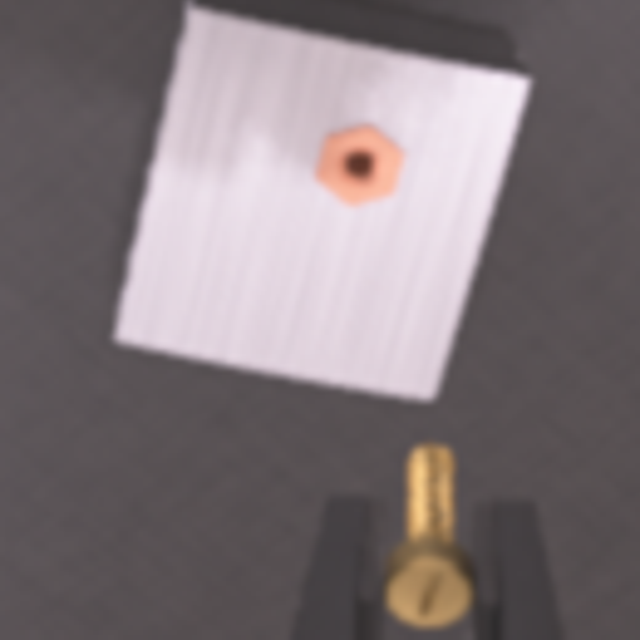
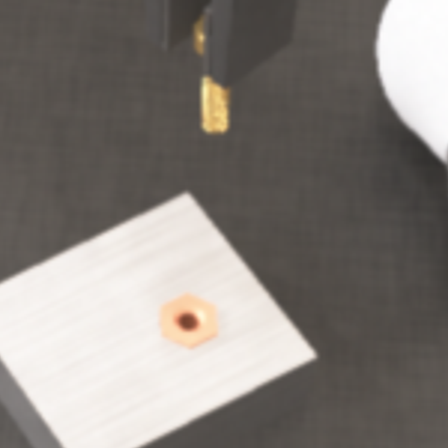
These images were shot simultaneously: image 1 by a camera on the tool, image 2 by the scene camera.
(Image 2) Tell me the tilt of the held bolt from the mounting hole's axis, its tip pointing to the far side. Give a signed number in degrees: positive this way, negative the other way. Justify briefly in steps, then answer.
If it were straight, the held bolt would be seen about 39° from end-on
It's seen about 45° from end-on
Its rear end leans 45 - 39 = 6° to the far side, so its tip points to the near side
Answer: -6
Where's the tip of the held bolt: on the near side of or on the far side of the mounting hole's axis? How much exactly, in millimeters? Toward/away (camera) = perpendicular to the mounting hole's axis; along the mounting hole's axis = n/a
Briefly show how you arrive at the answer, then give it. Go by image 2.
Image 2: tip at (215, 124), mounting hole at (188, 318)
Image 1: tip at (432, 460), mounting hole at (360, 167)
Let g be the gap along the axis, d the offset away from image 2's camera, and s the offset to the right in image 2
s ≈ 2.0 mm
In image 2 it looks 41.4 mm out along the axis: 0.57 g + 0.82 d = 41.4
In image 1 it looks 37.7 mm out along the axis: 0.43 g - 0.75 d - 0.5 s = 37.7
Solving: g = 80.5 mm, d = -5.5 mm
Answer: 5.5 mm to the near side
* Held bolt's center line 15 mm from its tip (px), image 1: (430, 527)
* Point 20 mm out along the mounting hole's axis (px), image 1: (366, 222)
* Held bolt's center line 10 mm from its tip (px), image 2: (216, 91)
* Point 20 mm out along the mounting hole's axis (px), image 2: (193, 270)
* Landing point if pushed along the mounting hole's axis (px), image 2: (195, 337)
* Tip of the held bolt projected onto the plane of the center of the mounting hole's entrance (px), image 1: (389, 181)
